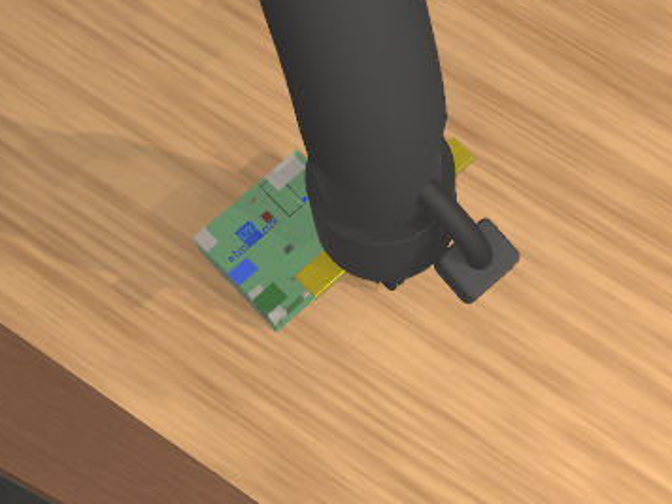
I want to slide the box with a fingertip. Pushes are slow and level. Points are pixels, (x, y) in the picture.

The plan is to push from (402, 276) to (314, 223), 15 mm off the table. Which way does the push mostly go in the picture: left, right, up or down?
left

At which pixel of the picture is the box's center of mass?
(287, 239)

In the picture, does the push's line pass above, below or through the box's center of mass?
Above it

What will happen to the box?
It slides, and turns counterclockwise by about 15° (seen from above).
